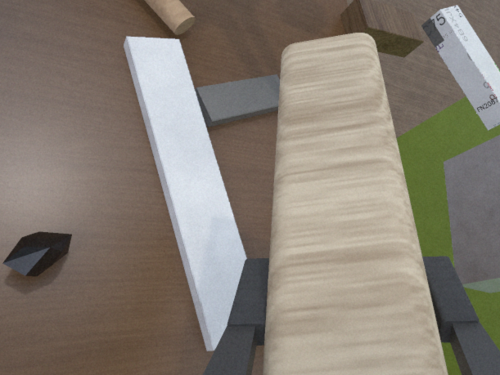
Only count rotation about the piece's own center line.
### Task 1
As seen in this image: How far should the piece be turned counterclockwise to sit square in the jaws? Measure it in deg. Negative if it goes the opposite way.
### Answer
-10
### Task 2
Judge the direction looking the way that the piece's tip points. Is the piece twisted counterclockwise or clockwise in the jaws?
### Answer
counterclockwise
